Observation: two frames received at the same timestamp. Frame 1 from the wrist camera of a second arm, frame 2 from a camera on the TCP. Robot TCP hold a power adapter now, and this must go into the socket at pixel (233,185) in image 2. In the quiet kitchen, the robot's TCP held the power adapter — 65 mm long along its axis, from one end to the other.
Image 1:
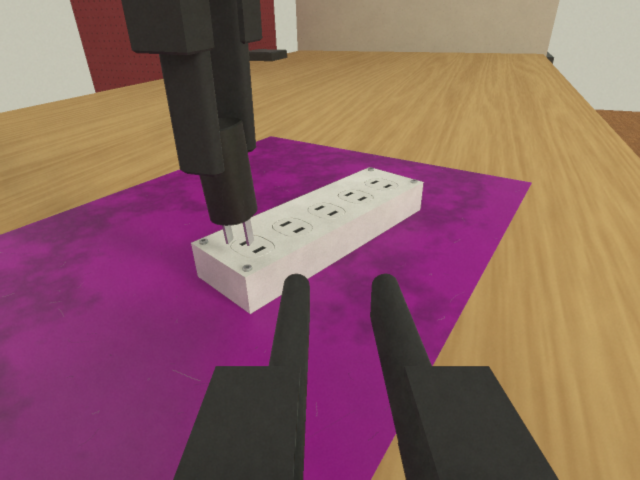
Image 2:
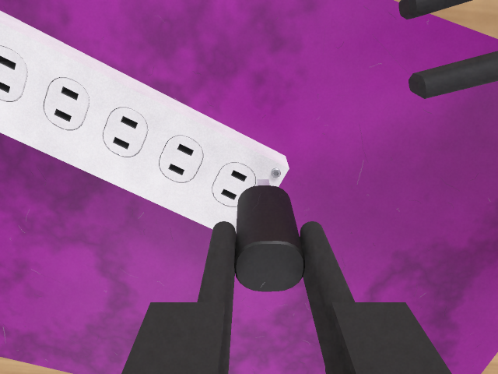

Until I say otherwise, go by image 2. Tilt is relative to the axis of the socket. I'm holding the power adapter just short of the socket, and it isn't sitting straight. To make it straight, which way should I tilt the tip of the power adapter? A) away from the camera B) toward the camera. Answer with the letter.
A
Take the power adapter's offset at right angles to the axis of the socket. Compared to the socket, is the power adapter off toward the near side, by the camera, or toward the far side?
Toward the near side, 2.0 mm.
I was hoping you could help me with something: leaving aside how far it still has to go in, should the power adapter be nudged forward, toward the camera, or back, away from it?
back
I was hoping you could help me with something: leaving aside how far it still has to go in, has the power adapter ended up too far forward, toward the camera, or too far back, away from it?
forward
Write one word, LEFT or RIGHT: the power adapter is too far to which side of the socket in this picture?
RIGHT
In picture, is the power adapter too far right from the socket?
Yes
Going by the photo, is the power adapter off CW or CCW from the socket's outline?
It's off 27° CCW.
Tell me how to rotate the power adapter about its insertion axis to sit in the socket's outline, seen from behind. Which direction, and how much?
Clockwise, 27 degrees
